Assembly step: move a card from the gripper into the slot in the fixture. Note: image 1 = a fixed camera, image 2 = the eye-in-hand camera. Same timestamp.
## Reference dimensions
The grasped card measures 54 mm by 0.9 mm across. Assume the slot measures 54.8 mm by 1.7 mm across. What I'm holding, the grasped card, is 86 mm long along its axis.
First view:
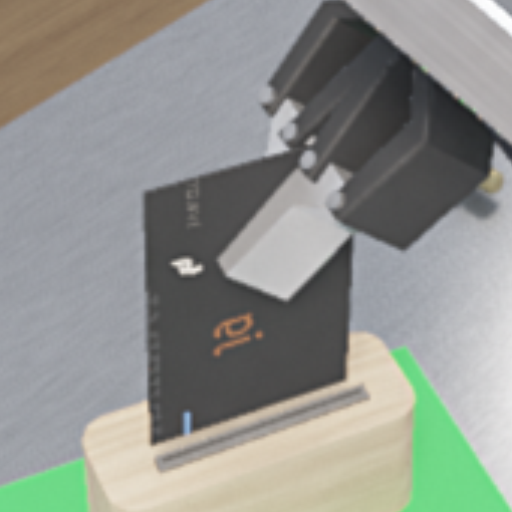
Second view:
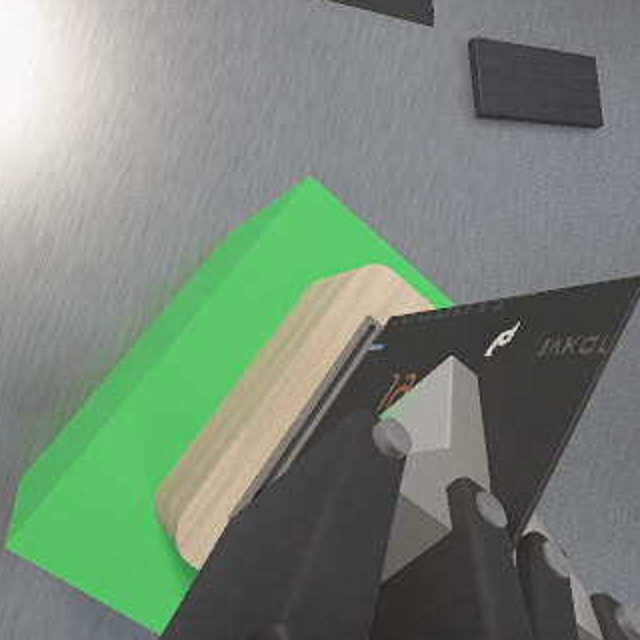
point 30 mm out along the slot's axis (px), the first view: [261, 340]
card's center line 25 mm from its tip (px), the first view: [251, 343]
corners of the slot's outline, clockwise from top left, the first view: [163, 457], [357, 388], [360, 393], [166, 462]
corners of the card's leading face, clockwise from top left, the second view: [387, 320], [390, 323], [266, 506], [263, 503]
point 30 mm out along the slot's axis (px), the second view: [364, 425]
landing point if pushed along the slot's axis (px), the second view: [323, 406]
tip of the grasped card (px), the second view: [330, 407]
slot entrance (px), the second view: [312, 415]
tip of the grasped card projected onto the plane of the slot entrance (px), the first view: [250, 426]
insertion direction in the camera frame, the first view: [-0.05, 0.85, 0.53]
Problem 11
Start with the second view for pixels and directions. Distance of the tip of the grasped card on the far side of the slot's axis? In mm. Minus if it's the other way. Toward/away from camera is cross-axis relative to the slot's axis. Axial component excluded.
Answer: 2
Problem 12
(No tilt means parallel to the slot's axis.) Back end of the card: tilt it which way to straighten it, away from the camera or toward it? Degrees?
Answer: Away from the camera, 2.2°
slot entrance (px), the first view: [263, 424]
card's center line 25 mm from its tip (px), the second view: [371, 414]
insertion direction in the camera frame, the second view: [-0.49, 0.13, 0.86]
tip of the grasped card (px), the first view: [250, 412]
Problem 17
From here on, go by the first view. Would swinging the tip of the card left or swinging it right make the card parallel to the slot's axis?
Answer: right
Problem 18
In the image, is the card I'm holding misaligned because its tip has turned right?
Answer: No
